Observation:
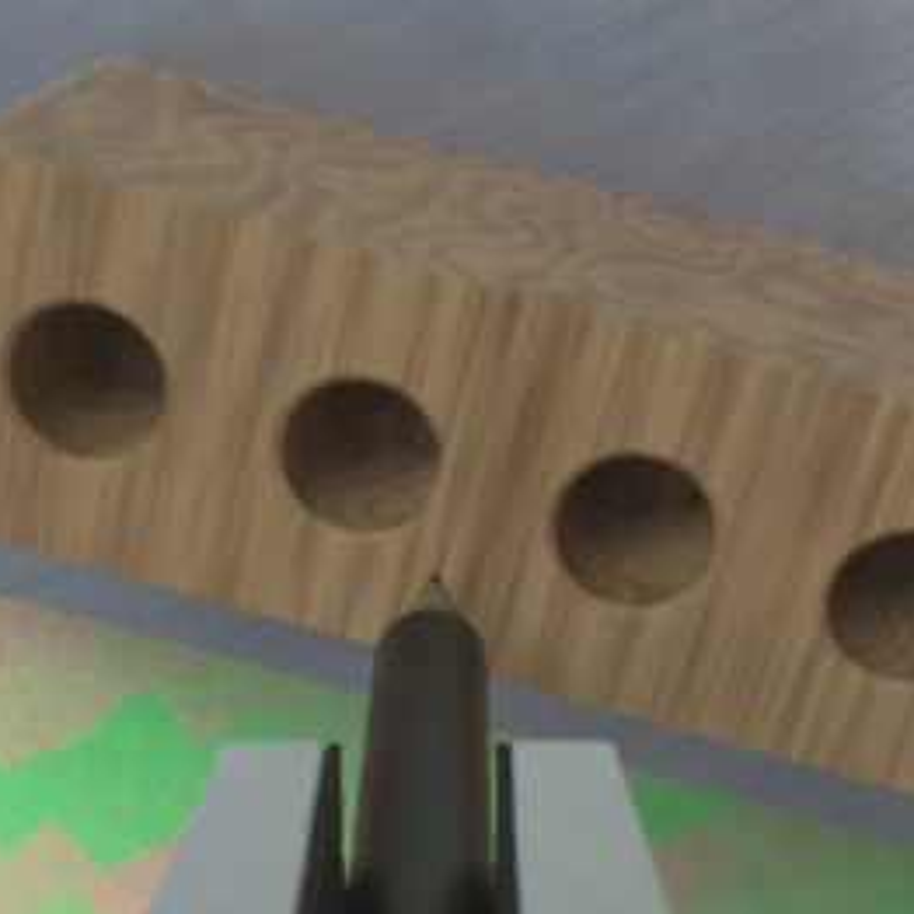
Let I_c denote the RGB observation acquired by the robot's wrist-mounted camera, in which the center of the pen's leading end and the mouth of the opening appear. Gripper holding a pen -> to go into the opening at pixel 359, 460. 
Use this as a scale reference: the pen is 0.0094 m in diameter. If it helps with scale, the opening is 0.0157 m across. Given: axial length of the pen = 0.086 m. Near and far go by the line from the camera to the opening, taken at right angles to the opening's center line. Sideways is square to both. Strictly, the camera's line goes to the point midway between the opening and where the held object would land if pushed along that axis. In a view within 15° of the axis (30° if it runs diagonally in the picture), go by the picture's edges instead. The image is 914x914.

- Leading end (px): (434, 578)
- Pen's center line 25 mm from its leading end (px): (429, 684)
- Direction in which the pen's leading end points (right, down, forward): [0.00, -0.35, 0.94]
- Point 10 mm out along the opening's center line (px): (339, 499)
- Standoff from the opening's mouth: 8.5 mm
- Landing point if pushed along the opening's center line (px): (447, 542)
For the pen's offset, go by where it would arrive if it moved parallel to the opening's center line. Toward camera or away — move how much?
4.2 mm toward the camera.
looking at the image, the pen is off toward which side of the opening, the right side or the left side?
the right side
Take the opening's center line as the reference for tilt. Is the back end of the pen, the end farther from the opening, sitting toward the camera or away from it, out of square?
Toward the camera
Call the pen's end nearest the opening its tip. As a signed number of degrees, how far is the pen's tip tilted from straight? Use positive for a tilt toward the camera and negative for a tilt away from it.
-7°
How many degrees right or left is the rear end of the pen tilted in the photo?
5° right.
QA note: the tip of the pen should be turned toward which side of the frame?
Right
